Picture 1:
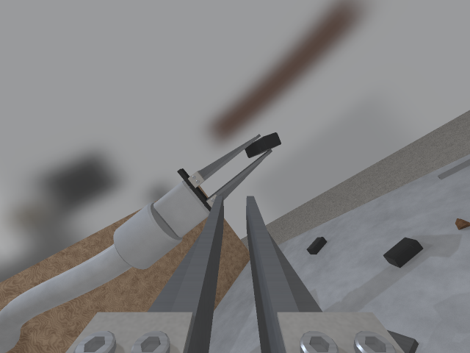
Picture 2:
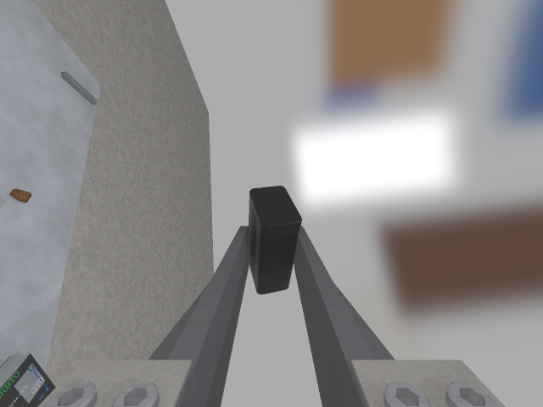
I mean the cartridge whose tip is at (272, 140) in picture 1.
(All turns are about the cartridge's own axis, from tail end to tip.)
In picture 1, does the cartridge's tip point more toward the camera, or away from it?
toward

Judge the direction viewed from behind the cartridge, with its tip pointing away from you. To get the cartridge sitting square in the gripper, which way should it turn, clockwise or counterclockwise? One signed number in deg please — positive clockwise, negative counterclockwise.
+16
